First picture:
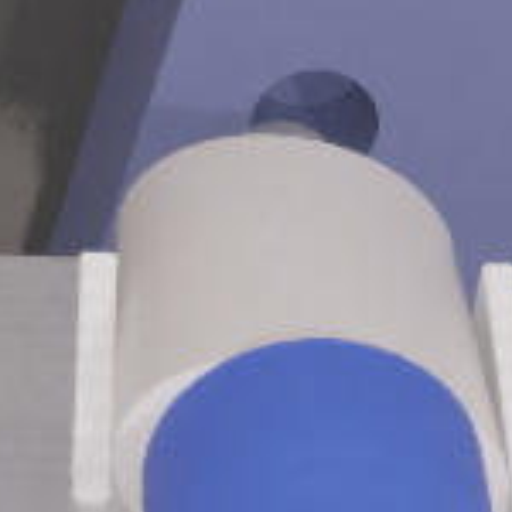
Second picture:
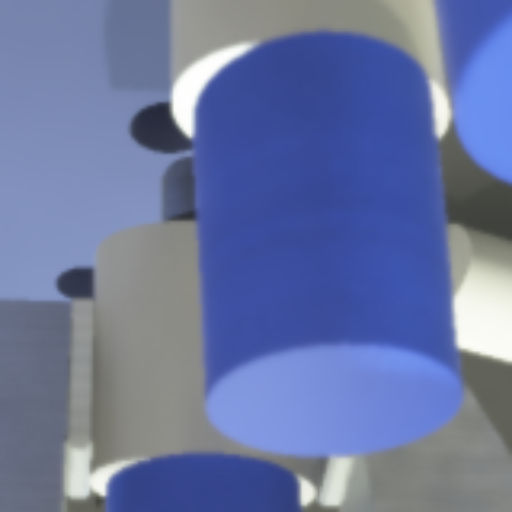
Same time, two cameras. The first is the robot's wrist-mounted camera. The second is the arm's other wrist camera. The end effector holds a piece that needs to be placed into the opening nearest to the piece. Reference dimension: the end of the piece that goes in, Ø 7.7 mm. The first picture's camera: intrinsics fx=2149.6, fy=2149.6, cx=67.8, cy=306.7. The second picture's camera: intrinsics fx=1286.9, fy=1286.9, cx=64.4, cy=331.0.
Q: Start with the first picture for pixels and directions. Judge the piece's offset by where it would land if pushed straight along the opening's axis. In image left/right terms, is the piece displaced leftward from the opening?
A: Yes

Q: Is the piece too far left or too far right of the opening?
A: left

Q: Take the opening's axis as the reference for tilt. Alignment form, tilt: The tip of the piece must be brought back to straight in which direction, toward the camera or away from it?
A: The tip must be brought back 2.6° toward the camera.

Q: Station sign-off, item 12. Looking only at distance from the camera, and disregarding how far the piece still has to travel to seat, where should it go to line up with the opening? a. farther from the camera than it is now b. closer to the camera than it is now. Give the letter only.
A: a

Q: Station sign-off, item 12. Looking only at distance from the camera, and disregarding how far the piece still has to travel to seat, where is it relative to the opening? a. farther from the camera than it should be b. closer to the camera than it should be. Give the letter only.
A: b
